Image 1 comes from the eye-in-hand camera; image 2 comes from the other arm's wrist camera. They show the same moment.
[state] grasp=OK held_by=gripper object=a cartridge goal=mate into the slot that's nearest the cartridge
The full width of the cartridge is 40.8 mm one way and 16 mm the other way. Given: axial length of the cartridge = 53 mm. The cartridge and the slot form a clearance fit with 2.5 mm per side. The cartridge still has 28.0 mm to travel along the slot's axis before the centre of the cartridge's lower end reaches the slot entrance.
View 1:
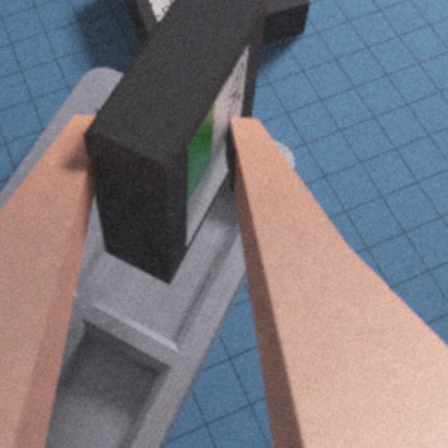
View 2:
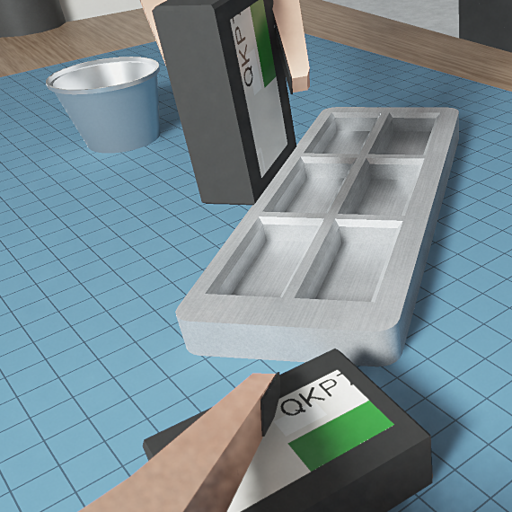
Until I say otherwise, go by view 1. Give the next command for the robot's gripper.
It's lined up and straight, so push it straight in.

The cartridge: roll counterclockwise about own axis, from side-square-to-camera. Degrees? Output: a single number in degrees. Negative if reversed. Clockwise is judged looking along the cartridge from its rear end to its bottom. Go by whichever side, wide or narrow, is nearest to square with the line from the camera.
-27

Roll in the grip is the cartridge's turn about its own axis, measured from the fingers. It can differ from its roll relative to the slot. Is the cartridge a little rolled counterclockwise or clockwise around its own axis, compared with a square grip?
Clockwise
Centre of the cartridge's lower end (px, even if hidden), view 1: [180, 194]
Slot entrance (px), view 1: [180, 241]
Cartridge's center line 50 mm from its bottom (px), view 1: [180, 71]
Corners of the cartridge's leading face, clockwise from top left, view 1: [191, 117], [243, 141], [168, 281], [111, 252]
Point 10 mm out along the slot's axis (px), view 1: [180, 226]
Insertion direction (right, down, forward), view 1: [0.02, 0.59, 0.80]
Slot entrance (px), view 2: [269, 253]
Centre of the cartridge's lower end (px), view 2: [253, 175]
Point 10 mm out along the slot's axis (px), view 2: [263, 226]
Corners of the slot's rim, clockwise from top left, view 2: [262, 219], [318, 221], [277, 293], [213, 290]
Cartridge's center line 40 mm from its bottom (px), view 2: [225, 39]
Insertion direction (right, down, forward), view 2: [0.05, 0.80, 0.59]
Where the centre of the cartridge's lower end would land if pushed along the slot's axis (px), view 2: [269, 253]
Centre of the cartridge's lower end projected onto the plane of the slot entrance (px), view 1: [180, 242]
